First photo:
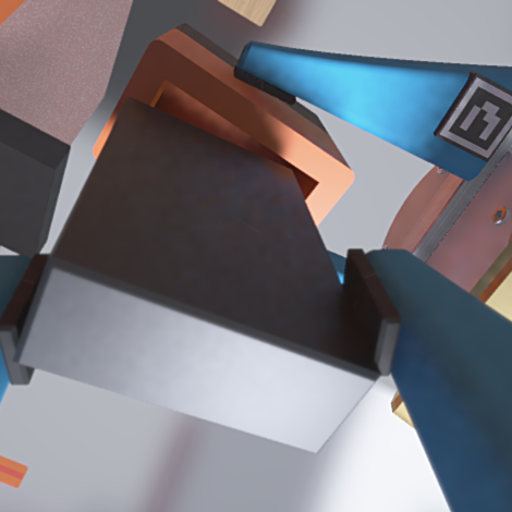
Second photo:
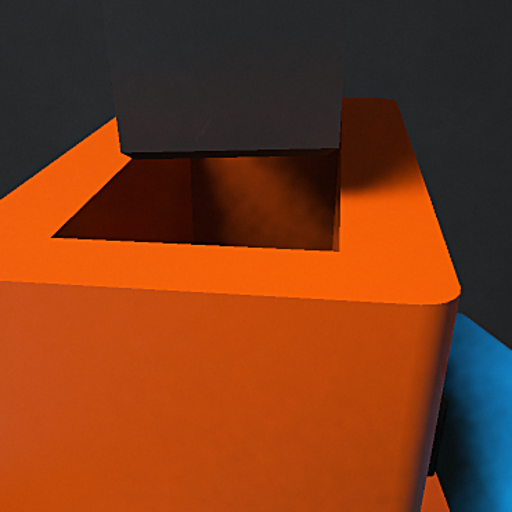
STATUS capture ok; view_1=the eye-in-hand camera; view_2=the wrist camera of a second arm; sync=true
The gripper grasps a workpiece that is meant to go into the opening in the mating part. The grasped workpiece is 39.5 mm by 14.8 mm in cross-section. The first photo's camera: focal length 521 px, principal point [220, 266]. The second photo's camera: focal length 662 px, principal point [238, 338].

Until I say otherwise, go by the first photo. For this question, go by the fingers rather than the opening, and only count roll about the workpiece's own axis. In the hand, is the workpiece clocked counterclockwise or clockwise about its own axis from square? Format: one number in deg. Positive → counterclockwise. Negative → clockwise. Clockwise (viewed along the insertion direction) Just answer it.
-25
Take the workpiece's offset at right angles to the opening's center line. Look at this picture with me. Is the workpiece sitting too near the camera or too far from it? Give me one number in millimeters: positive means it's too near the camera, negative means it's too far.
+1.1 mm
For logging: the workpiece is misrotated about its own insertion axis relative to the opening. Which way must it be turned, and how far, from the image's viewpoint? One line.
clockwise 8 degrees
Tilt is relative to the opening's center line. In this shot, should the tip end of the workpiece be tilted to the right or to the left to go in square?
It should be tilted to the right.
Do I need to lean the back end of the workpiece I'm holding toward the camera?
Yes.
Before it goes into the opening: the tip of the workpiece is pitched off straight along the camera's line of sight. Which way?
Toward the lens
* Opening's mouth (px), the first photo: [224, 165]
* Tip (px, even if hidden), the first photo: [199, 162]
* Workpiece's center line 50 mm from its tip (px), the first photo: [200, 281]
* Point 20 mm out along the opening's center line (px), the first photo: [221, 194]
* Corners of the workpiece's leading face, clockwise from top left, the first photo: [130, 99], [286, 170], [260, 218], [109, 154]
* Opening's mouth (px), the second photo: [238, 153]
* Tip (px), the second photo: [232, 85]
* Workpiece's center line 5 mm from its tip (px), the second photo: [231, 27]
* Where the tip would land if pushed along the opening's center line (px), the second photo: [233, 138]
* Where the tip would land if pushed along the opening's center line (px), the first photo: [200, 156]
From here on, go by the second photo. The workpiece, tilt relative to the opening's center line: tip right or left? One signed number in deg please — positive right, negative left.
+1
